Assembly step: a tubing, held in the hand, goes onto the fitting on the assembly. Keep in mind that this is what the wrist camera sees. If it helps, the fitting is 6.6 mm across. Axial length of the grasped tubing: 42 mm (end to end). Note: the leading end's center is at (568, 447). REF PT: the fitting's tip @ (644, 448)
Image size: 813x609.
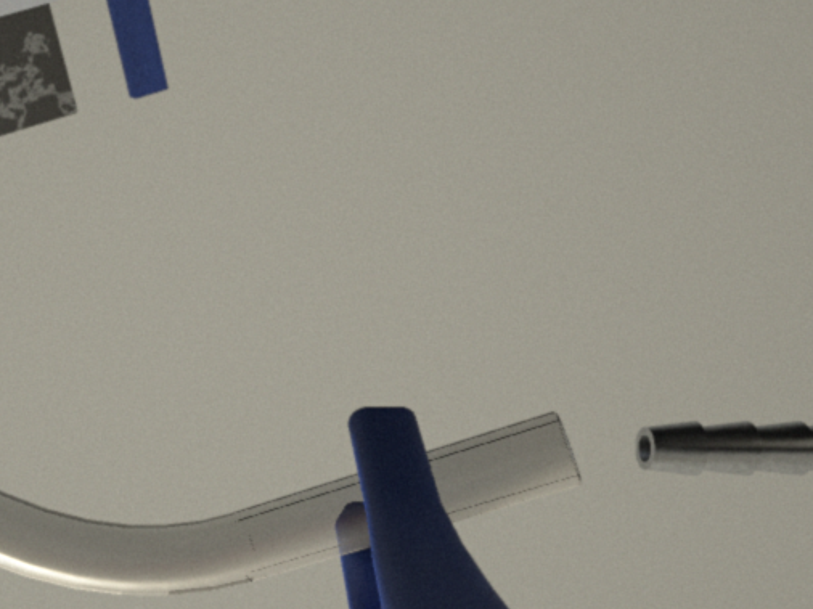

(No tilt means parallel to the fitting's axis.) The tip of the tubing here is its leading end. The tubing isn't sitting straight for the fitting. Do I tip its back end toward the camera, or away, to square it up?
Toward
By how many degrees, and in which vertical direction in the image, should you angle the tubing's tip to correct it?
18° down
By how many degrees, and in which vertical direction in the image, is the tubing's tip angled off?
18° up
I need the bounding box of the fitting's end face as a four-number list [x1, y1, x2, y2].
[635, 426, 654, 469]
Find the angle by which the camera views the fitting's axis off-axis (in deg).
66
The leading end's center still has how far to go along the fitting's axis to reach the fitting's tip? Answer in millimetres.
9.0 mm
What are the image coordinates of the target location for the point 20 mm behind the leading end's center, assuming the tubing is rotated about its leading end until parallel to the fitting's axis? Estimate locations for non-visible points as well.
(402, 447)
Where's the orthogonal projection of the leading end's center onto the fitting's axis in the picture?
(569, 448)
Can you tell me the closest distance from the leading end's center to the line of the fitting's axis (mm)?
0.2
